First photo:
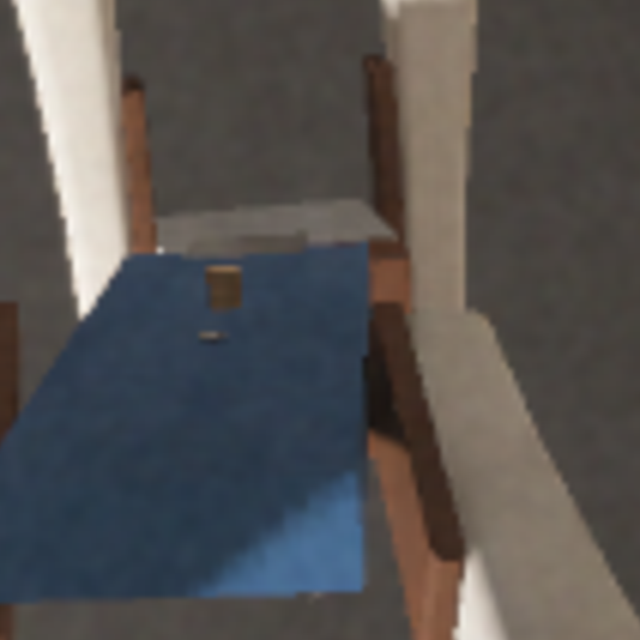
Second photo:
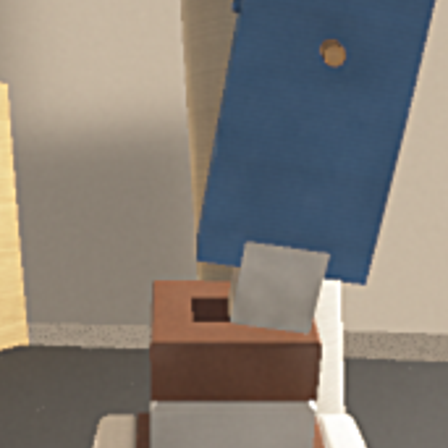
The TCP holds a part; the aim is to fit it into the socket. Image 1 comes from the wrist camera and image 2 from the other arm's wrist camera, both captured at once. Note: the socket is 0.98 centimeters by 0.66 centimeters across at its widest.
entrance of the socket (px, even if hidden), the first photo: (297, 365)
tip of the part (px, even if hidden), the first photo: (252, 271)
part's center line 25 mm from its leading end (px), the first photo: (233, 331)
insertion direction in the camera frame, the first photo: [-0.03, -0.18, 0.98]
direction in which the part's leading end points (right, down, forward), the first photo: [0.11, -0.16, 0.98]
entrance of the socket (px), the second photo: (232, 309)
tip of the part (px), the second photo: (268, 316)
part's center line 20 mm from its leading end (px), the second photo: (305, 146)
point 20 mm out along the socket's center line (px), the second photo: (238, 149)
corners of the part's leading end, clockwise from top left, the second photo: (229, 299), (302, 309), (307, 333), (231, 323)
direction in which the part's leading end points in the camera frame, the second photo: [-0.15, 0.82, 0.55]
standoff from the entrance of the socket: 4 mm
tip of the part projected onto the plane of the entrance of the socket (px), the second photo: (266, 345)
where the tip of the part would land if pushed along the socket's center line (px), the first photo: (248, 263)
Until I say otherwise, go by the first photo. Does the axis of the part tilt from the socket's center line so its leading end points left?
no
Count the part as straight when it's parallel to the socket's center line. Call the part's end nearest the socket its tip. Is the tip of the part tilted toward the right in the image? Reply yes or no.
yes
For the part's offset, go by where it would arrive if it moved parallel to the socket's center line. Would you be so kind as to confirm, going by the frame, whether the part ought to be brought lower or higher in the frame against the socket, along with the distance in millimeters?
Lower, 8 mm
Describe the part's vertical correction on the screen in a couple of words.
Move it down
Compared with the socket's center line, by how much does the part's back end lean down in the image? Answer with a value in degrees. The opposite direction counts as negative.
-1
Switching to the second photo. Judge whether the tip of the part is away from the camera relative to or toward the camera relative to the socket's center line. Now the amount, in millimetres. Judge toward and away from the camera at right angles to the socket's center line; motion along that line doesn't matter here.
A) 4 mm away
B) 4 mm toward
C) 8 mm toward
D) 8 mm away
C
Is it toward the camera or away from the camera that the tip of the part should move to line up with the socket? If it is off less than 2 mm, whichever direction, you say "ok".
away
